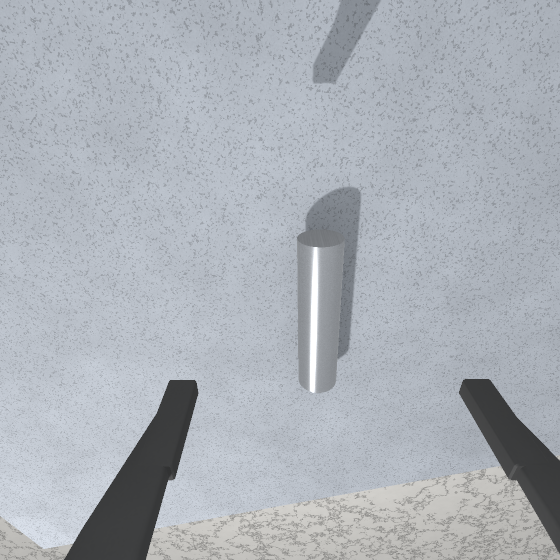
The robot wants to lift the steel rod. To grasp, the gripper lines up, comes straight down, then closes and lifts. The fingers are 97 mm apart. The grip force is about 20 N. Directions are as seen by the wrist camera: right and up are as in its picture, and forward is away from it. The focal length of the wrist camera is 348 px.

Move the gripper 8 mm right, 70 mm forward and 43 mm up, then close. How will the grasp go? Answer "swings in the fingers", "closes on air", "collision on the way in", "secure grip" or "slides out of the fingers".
slides out of the fingers
